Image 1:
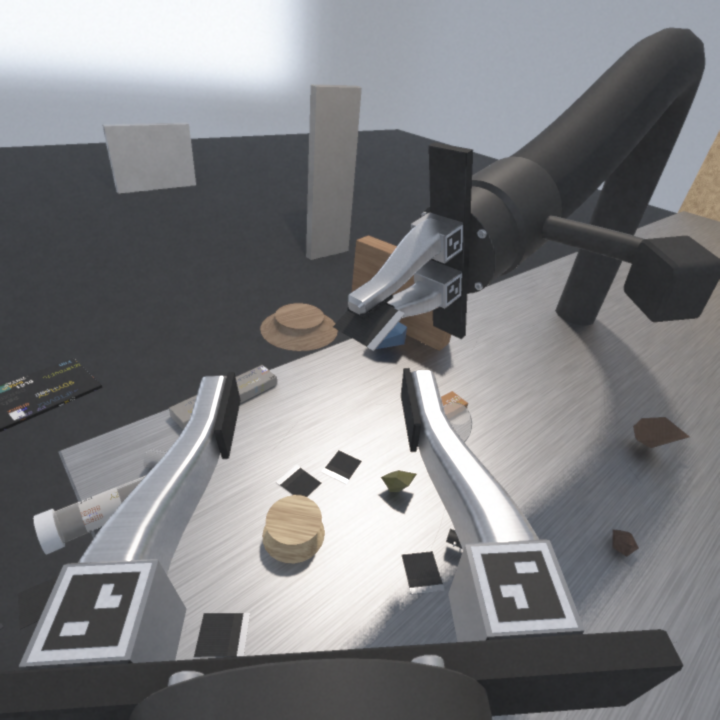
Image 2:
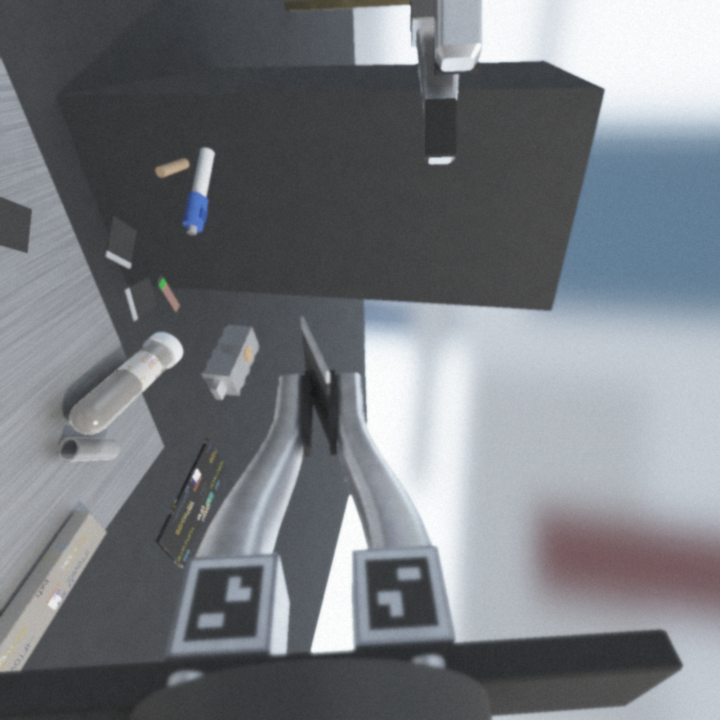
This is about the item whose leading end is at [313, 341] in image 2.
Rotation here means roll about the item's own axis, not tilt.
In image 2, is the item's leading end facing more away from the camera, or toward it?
toward

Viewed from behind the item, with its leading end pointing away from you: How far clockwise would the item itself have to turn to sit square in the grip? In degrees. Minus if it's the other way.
-17
